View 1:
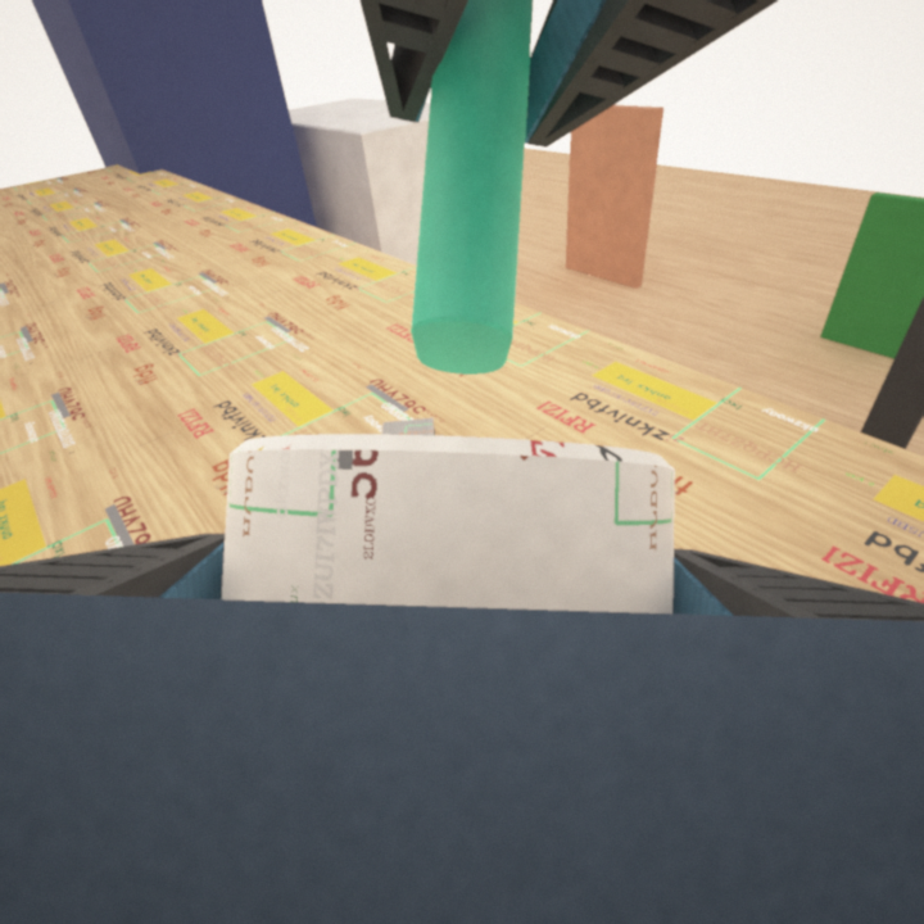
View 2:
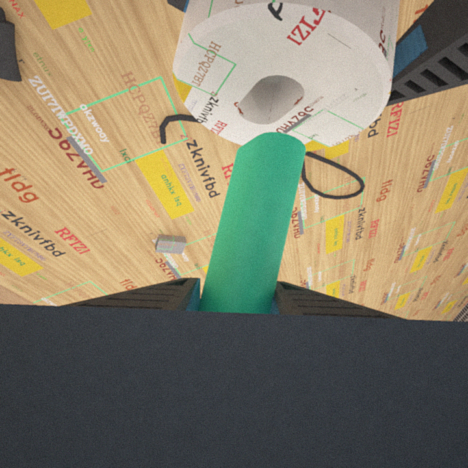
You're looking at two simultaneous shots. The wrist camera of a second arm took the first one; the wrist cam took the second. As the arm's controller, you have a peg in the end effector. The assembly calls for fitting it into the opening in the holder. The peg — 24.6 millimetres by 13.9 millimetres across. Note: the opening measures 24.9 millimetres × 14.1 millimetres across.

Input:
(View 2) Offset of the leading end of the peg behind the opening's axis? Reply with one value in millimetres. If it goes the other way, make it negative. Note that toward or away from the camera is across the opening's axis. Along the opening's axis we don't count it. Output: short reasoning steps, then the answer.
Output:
View 2: tip at (269, 150), opening at (268, 103)
View 1: tip at (461, 351), opening at (469, 455)
Let g be the gap along the axis, d the offset away from view 2's camera, and s the offset to the right in view 2
s ≈ 2.5 mm
In view 2 it looks 11.7 mm out along the axis: 0.83 g + 0.56 d - 0.01 s = 11.7
In view 1 it looks 14.9 mm out along the axis: 1.0 g - 0.05 d + 0.03 s = 14.9
Solving: g = 14.8 mm, d = -1.0 mm
Final answer: -1.0
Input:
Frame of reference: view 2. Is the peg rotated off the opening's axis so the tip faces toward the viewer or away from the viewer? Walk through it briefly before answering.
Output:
If it were straight, the peg would be seen about 64° from end-on
It's seen about 67° from end-on
Its tail end leans 67 - 64 = 3° away from the viewer, so its tip points toward the viewer
Final answer: Toward
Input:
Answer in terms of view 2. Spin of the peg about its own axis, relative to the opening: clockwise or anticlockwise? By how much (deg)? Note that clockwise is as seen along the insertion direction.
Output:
Clockwise, 1 deg
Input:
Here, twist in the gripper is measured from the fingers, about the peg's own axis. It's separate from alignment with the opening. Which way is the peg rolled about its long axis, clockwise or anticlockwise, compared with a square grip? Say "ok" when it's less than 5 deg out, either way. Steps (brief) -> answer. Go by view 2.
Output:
Across its tip, its midline runs from (249, 141) to (287, 158)
Square in the fingers, that would run from (246, 144) to (291, 155)
So it's rolled about 25° clockwise
Final answer: Clockwise
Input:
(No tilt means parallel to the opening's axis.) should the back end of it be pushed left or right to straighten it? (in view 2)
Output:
right
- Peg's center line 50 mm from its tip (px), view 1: (483, 41)
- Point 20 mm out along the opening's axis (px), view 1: (474, 321)
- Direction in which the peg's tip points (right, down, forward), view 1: [-0.07, 0.99, -0.12]
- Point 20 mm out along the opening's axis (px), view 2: (257, 167)
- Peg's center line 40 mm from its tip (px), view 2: (236, 289)
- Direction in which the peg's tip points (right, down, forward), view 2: [0.23, -0.97, 0.10]
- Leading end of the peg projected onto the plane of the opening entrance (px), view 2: (277, 102)
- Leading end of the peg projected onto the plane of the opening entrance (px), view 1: (457, 453)
